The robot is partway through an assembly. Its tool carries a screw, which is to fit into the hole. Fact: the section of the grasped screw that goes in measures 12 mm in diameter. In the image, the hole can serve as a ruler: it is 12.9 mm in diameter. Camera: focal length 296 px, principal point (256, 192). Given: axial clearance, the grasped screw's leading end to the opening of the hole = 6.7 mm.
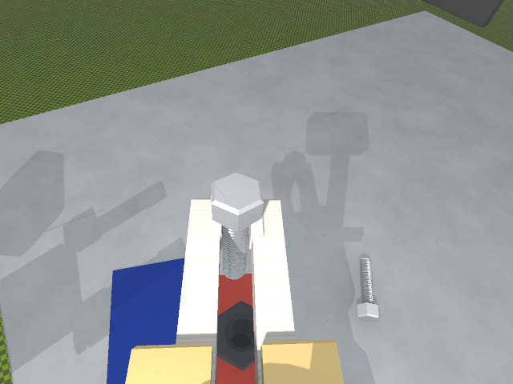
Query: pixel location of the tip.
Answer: (234, 269)
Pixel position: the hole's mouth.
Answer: (242, 331)
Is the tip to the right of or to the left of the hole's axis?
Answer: Left
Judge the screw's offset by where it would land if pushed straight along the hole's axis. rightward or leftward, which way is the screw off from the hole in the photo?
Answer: leftward
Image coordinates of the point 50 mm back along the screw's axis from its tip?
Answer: (236, 206)
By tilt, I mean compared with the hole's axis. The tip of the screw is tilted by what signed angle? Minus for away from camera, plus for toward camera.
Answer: +5°
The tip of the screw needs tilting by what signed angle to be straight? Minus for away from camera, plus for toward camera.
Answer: -5°
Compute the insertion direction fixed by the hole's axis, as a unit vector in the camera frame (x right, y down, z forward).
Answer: [-0.08, 0.61, 0.79]
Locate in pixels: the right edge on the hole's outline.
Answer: (256, 333)
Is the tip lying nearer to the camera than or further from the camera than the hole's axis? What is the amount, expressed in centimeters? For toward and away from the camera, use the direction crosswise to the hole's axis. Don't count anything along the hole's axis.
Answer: Further, 2.78 cm
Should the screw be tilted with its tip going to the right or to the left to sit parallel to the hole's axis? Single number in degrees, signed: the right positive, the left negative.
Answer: -1
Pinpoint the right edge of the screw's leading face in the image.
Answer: (245, 270)
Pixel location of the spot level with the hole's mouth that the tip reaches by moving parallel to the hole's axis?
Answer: (233, 274)
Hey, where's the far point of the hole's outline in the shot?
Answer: (243, 317)
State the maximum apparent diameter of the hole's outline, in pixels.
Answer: 29 px
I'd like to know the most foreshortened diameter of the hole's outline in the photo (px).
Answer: 27 px
